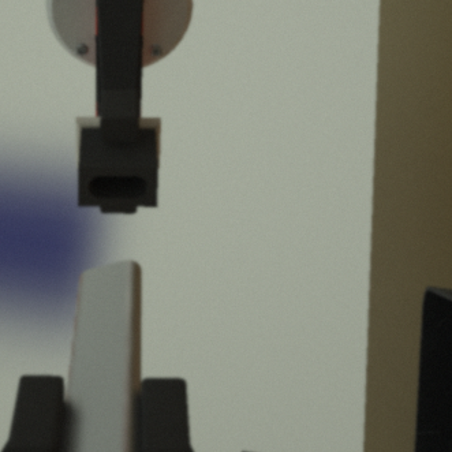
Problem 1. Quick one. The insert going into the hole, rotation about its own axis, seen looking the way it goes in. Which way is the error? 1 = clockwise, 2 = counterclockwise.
2

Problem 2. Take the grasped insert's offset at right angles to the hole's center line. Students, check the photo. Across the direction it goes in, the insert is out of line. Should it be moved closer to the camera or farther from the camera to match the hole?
Closer

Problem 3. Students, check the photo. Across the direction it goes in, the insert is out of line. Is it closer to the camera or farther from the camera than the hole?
Farther

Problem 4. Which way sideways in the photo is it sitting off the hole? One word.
left

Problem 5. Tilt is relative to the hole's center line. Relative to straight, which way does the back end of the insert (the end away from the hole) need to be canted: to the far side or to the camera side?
Far side

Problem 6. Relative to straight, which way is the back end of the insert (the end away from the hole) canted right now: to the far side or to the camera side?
Camera side

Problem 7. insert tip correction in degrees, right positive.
-2

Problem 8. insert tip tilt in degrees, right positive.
2

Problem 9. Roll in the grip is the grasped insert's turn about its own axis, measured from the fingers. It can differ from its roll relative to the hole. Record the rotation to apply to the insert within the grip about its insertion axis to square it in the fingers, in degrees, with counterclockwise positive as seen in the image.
-18°

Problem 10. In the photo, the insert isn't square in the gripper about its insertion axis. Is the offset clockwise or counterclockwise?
Counterclockwise
